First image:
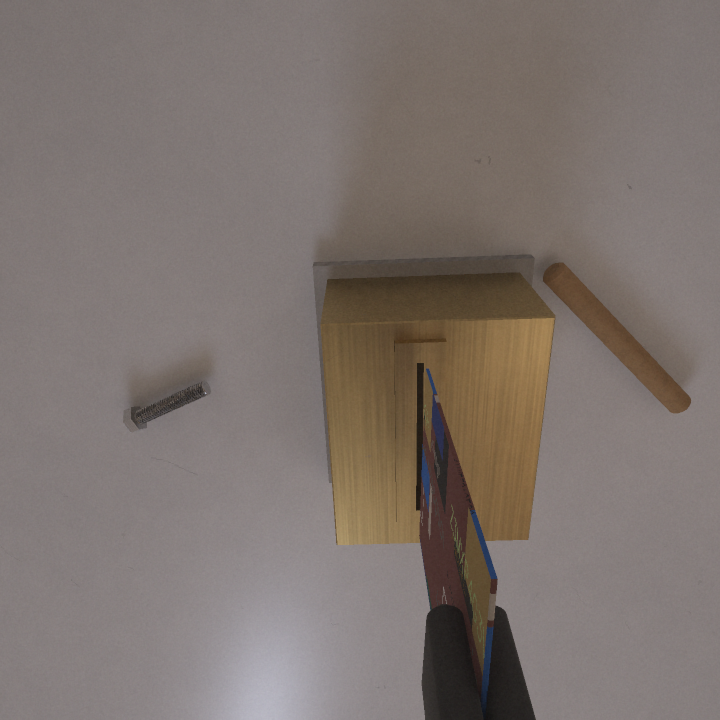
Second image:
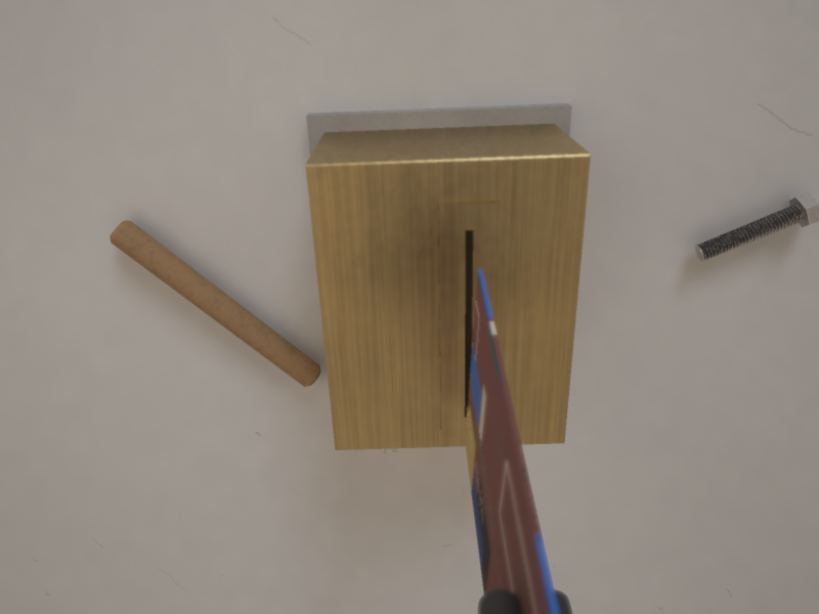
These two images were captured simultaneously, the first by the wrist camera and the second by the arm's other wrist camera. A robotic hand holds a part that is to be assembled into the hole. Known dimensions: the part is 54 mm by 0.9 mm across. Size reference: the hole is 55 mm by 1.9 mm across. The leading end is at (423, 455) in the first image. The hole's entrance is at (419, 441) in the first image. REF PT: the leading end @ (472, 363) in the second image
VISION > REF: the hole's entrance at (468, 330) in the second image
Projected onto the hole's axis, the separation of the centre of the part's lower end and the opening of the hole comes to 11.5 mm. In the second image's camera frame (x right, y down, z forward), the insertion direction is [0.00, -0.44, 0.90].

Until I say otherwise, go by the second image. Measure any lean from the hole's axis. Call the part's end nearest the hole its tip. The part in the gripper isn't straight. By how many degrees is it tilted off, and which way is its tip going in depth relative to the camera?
8°, tip toward the camera

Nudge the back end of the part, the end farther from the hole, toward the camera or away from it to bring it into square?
Toward the camera

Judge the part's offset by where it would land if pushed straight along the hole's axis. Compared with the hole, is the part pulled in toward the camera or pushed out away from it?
Pushed out

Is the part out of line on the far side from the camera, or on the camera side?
On the far side from the camera, 3.0 mm.

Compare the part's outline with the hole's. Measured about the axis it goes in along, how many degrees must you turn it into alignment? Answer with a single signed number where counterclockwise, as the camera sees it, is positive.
+2 degrees

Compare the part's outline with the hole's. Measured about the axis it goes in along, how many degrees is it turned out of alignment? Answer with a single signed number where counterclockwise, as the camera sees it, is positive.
-2 degrees
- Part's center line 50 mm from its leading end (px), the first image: (447, 570)
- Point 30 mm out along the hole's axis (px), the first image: (430, 507)
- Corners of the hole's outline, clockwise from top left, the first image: (417, 364), (423, 364), (421, 509), (416, 509)
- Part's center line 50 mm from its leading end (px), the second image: (500, 536)
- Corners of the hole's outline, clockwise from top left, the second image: (465, 232), (473, 231), (471, 415), (464, 416)
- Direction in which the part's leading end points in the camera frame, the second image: [-0.01, -0.56, 0.83]
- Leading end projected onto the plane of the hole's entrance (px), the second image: (468, 340)
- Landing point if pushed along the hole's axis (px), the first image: (419, 433)

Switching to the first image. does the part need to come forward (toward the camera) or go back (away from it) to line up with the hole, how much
back, 3.0 mm
